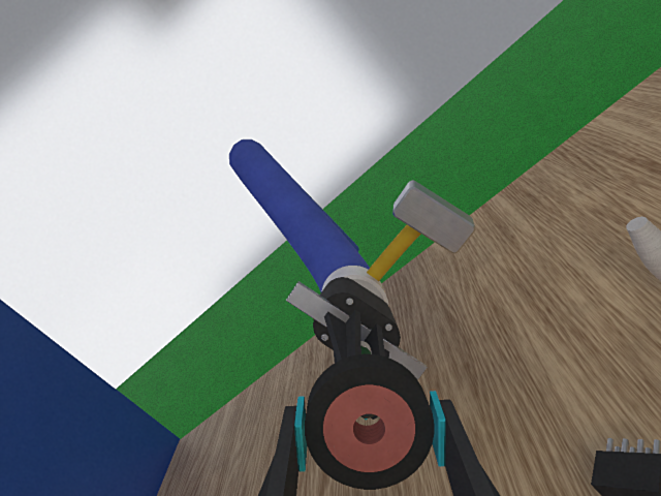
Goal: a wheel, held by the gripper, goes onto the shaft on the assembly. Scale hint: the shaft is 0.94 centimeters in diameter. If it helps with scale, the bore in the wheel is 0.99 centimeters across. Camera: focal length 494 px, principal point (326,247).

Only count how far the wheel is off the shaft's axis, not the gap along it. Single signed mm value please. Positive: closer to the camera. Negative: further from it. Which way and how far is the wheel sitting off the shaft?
31
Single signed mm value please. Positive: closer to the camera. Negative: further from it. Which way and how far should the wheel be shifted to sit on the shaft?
-31
